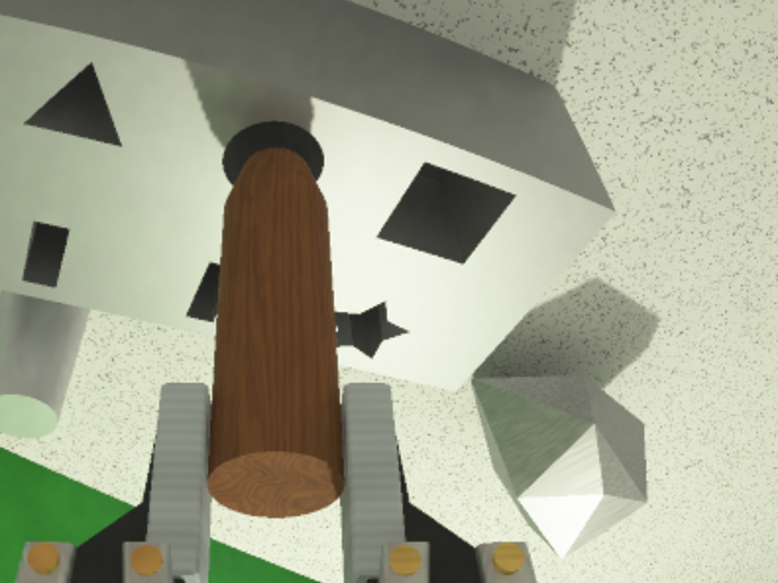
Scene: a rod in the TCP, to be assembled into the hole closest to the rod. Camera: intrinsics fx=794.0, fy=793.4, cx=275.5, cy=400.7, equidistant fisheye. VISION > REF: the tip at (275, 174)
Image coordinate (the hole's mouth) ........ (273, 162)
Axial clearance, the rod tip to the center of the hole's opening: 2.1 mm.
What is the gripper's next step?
Move the rod 2 mm toward the camera. Then guide it straight in.
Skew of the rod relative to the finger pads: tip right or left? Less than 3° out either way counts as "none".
none
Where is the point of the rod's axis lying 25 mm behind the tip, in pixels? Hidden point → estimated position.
(275, 252)
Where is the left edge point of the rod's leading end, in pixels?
(242, 174)
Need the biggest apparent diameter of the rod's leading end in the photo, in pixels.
67 px
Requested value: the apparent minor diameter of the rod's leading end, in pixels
51 px
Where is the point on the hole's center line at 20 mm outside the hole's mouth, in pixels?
(274, 222)
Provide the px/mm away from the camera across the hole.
3.5
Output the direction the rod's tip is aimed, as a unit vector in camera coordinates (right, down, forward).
[0.00, -0.82, 0.58]
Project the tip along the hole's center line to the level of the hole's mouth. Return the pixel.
(275, 168)
